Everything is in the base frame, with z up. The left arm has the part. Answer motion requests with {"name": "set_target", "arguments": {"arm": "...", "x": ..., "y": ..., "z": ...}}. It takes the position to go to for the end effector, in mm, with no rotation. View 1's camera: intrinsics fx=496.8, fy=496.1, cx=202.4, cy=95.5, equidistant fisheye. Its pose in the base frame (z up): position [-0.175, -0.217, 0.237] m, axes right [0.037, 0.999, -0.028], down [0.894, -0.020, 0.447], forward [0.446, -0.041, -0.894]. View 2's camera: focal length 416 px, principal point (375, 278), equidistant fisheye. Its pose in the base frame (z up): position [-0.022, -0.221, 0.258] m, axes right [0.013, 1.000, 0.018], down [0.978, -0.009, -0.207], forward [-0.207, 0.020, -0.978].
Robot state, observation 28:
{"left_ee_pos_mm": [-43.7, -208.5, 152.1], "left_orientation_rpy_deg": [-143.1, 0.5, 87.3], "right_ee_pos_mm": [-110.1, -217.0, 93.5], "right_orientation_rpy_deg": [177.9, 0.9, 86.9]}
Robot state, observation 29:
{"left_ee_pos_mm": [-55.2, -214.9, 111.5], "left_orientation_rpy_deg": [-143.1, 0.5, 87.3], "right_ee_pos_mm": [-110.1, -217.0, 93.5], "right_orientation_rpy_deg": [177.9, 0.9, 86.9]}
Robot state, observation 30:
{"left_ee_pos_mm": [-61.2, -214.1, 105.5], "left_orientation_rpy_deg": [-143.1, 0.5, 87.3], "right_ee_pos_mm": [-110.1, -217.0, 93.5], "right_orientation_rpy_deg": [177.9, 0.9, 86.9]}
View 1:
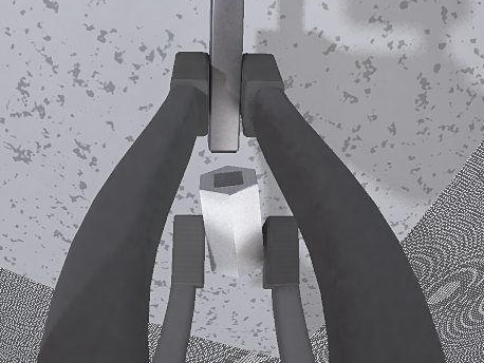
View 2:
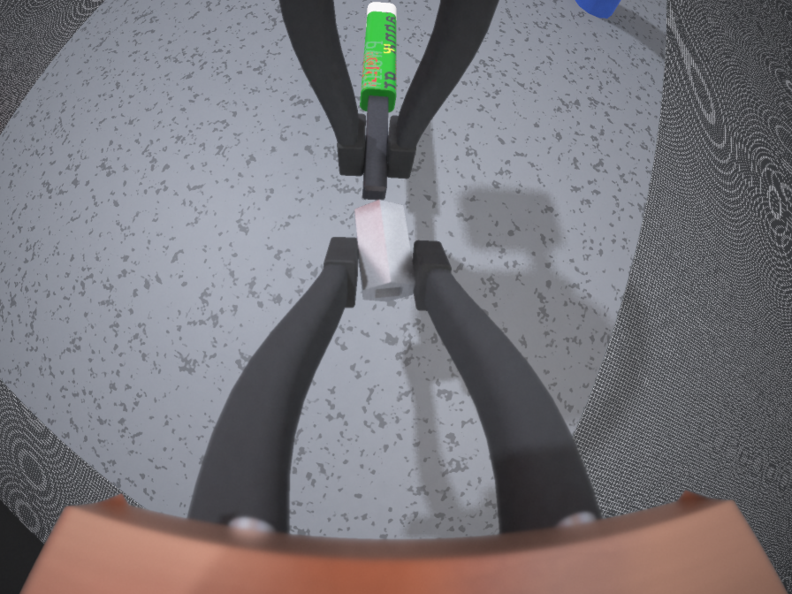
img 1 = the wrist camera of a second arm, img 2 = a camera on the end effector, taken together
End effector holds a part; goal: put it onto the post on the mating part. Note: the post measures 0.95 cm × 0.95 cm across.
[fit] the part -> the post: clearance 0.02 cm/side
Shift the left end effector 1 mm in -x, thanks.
{"name": "set_target", "arguments": {"arm": "left", "x": -62.2, "y": -214.1, "z": 105.5}}
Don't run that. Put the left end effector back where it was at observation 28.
{"name": "set_target", "arguments": {"arm": "left", "x": -43.7, "y": -208.5, "z": 152.1}}
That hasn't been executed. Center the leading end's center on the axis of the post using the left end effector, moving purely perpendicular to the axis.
{"name": "set_target", "arguments": {"arm": "left", "x": -60.9, "y": -216.0, "z": 103.4}}
